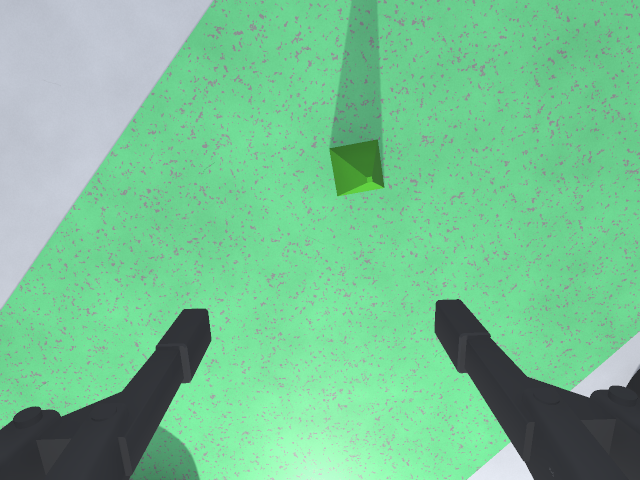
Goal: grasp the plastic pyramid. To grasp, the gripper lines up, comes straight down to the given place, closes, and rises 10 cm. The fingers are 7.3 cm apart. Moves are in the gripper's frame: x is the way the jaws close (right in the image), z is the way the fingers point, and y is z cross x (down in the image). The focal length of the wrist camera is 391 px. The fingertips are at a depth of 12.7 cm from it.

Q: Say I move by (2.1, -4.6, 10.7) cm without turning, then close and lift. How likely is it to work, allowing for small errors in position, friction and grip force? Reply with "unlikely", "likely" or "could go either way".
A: likely

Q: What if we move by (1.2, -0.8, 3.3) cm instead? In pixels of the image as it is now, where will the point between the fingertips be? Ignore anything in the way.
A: (349, 263)

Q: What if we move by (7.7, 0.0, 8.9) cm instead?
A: (459, 239)
